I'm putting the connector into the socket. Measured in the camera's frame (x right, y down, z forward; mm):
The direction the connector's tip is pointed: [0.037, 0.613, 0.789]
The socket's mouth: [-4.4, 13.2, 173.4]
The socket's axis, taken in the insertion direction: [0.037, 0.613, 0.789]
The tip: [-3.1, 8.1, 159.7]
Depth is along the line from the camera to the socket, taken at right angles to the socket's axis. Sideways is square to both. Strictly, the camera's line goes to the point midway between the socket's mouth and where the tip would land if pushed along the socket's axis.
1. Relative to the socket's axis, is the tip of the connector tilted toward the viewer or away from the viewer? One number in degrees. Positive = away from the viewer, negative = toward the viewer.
0.0

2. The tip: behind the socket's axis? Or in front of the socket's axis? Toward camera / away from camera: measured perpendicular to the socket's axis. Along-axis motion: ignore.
In front

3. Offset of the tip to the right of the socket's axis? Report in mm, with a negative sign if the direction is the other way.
1
